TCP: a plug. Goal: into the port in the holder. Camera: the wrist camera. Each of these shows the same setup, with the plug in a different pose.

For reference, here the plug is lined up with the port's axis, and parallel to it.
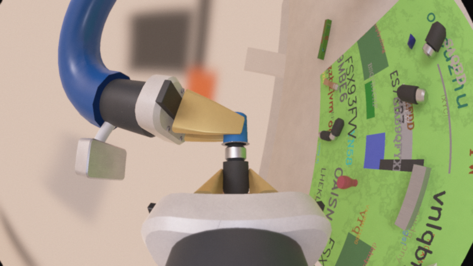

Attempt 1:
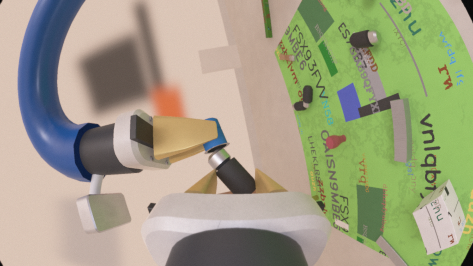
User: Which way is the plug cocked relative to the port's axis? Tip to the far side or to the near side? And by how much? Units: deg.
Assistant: Far side, 1°
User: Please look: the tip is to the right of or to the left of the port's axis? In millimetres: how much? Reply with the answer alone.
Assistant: Left, 4.1 mm
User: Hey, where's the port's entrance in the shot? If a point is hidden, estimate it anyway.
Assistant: (217, 148)
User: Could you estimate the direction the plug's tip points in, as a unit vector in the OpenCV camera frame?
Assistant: [-0.67, -0.72, 0.21]

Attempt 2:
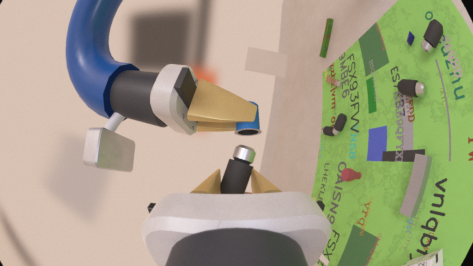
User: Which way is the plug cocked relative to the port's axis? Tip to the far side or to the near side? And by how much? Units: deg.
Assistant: Near side, 2°
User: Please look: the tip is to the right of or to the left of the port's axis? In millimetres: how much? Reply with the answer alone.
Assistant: Left, 1.5 mm
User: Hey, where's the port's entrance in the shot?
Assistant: (248, 132)
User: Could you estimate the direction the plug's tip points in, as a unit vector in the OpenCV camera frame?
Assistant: [0.33, -0.93, 0.18]

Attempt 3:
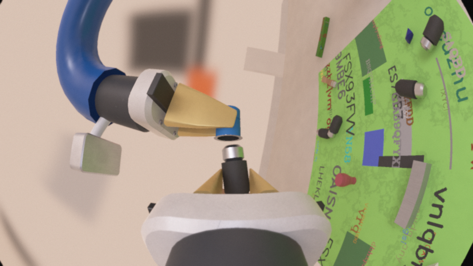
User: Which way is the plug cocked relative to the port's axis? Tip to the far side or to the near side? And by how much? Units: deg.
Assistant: 0°
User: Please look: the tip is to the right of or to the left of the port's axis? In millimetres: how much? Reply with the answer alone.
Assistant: Right, 3.3 mm
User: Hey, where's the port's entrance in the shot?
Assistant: (228, 138)
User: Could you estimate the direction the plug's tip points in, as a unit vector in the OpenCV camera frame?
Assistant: [-0.11, -0.96, 0.27]

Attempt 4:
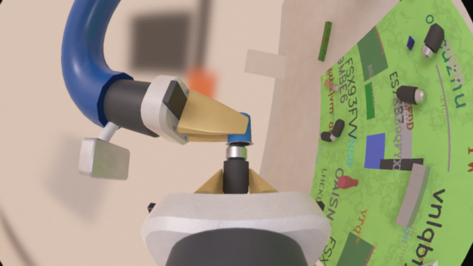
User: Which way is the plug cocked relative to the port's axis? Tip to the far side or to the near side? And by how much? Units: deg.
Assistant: Far side, 3°
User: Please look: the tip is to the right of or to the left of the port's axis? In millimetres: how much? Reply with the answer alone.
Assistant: Left, 2.7 mm
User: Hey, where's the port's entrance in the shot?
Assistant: (239, 144)
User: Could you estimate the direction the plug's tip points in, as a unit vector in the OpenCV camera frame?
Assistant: [0.03, -0.94, 0.33]

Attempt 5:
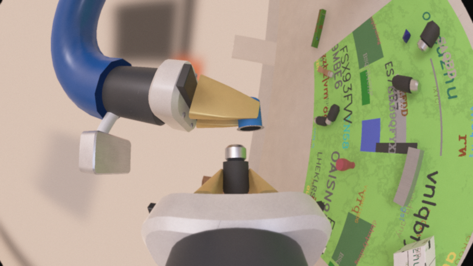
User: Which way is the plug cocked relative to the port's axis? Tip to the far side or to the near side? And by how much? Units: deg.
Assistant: Far side, 5°
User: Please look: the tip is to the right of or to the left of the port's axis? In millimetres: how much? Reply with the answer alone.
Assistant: Left, 14.1 mm
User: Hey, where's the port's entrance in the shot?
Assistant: (250, 128)
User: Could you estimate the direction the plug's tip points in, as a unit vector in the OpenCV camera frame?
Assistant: [-0.01, -0.96, 0.27]
